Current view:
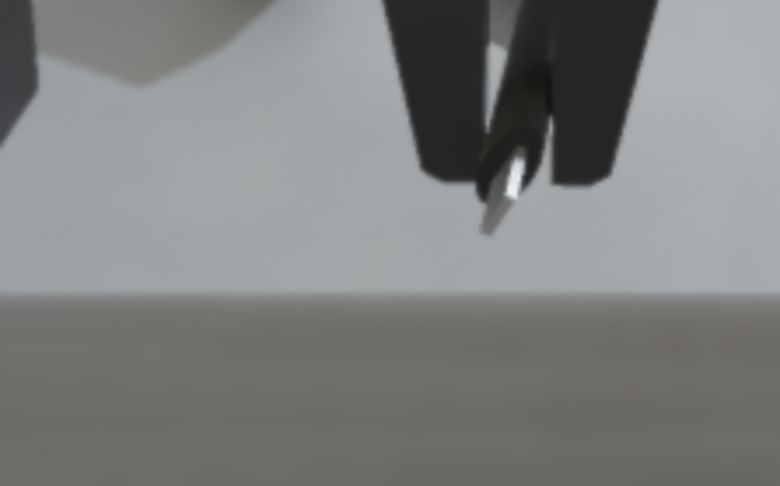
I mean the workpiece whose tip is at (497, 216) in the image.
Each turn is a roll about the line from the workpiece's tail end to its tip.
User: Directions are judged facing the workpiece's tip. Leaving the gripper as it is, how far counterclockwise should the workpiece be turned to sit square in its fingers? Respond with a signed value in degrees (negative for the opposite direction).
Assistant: 30
